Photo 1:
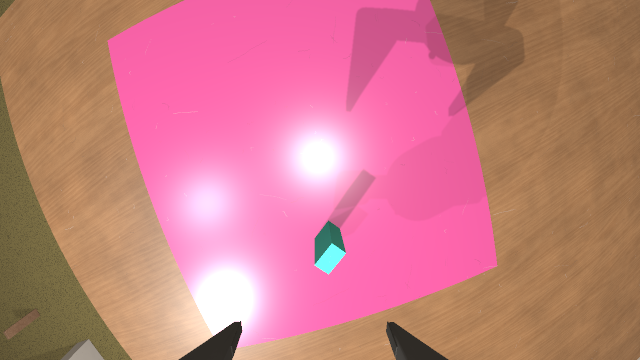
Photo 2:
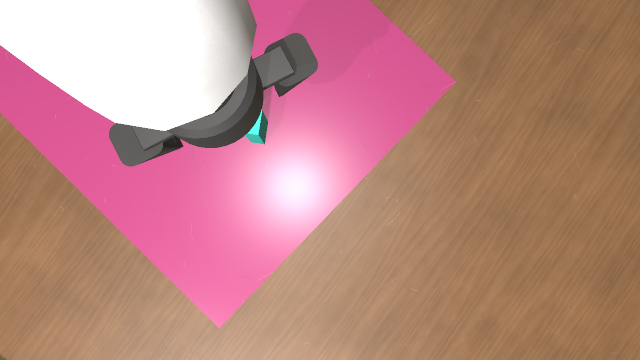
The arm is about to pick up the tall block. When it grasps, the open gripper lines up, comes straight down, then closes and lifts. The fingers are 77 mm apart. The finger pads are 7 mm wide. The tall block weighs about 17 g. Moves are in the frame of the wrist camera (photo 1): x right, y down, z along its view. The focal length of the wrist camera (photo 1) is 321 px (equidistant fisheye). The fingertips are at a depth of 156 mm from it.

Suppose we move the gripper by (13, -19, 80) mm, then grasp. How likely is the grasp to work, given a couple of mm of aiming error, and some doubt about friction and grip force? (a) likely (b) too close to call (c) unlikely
b

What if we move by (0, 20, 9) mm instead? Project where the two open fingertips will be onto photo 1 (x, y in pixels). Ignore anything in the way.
(247, 350) and (381, 350)

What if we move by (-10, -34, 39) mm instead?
(238, 249) and (361, 250)
